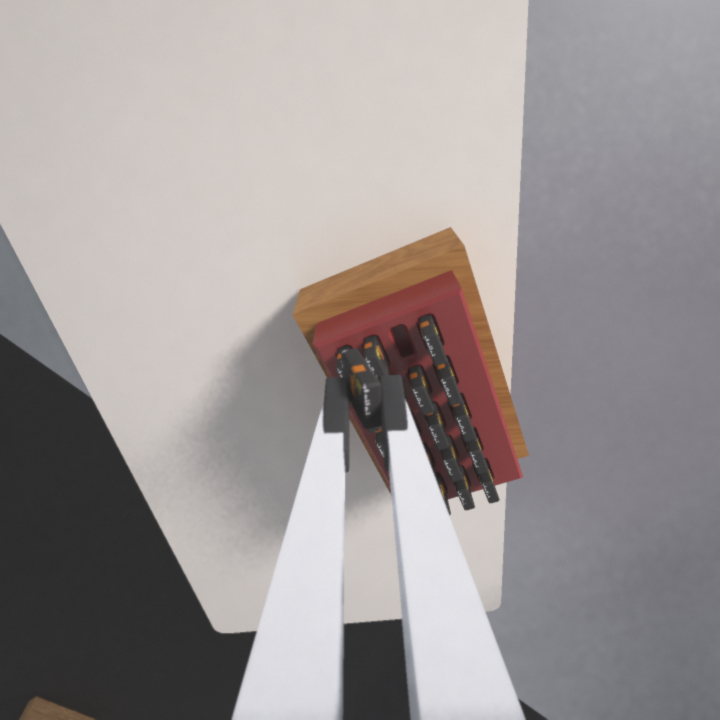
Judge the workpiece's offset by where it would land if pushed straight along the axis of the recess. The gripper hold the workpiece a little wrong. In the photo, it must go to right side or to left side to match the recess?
Right side
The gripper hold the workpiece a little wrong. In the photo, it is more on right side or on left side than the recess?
Left side
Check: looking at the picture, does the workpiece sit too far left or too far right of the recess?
Too far left
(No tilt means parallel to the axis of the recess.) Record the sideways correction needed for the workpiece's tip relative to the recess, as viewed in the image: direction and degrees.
Right, 16°
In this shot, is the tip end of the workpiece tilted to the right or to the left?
It's tilted to the left.
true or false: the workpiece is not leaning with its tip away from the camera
false
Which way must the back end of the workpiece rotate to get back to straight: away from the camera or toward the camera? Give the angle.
Away from the camera, 3°
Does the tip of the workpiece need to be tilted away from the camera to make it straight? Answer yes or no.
no
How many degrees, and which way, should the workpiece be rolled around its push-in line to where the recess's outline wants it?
21° counterclockwise.
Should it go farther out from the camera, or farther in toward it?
Farther out from the camera, 17 mm.
